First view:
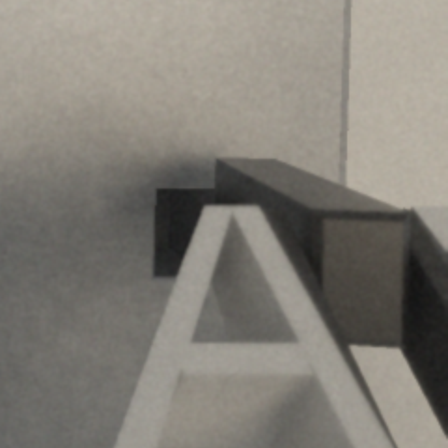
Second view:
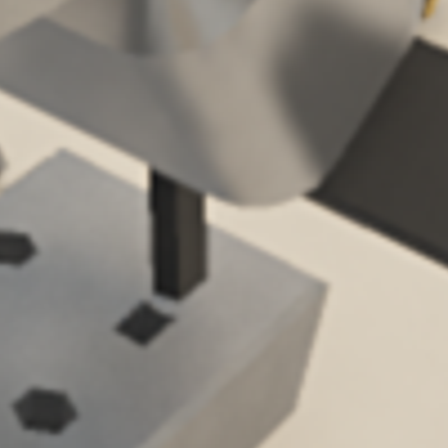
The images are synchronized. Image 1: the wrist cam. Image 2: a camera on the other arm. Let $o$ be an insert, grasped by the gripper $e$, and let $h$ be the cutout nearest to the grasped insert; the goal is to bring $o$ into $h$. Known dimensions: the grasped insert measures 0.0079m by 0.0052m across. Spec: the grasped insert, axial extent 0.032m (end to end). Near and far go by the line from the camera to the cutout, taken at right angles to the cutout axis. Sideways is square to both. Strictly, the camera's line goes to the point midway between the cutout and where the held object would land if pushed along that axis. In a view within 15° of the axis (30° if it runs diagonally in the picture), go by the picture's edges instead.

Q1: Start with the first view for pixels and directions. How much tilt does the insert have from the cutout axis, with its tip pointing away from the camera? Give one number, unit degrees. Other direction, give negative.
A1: 12

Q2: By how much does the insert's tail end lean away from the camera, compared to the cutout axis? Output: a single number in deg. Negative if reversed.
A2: -12

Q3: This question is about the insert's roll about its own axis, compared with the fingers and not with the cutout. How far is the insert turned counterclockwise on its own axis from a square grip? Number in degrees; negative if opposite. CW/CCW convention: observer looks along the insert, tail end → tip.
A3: 0

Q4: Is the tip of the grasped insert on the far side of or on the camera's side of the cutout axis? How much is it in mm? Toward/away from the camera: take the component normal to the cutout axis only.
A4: 0.6 mm to the far side

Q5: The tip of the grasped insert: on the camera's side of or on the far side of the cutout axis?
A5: far side
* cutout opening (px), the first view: (186, 233)
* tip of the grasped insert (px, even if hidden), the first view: (243, 200)
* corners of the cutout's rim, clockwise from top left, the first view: (156, 189), (218, 189), (216, 278), (155, 278)
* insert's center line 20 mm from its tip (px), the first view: (302, 240)
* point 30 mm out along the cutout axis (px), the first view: (354, 328)
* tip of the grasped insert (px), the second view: (180, 288)
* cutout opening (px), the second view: (144, 323)
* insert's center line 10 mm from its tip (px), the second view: (178, 235)
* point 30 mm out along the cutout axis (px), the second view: (170, 176)
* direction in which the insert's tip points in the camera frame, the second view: [0.15, 0.81, 0.57]
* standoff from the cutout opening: 6.2 mm
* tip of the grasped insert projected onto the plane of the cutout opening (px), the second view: (174, 317)
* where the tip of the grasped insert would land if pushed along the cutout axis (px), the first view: (216, 189)

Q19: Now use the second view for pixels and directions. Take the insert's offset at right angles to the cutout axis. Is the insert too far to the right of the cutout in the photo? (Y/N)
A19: Y

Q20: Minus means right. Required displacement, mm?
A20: 4.6 mm
